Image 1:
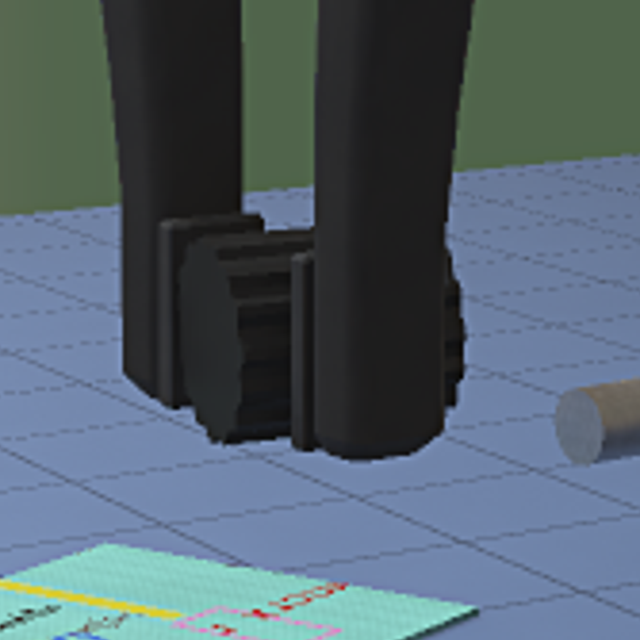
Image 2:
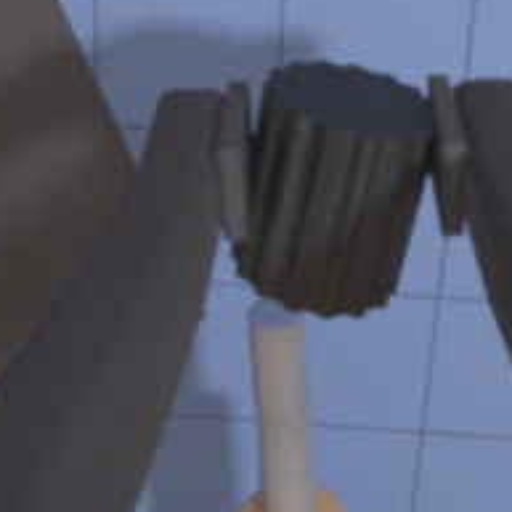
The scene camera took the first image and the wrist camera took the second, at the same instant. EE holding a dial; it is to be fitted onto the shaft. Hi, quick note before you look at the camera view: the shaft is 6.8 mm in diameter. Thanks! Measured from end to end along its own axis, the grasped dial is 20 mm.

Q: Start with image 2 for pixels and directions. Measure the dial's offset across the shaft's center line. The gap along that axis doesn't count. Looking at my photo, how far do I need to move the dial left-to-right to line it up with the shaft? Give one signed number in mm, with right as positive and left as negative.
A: -4.4 mm
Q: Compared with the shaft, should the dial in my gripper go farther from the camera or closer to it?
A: It should go farther from the camera.
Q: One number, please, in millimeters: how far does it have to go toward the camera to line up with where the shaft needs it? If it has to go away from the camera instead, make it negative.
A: -10.7 mm
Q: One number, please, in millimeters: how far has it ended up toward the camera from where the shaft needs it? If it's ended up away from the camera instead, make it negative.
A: +10.7 mm
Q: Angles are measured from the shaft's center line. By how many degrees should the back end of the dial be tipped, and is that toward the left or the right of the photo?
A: 14°, toward the left.
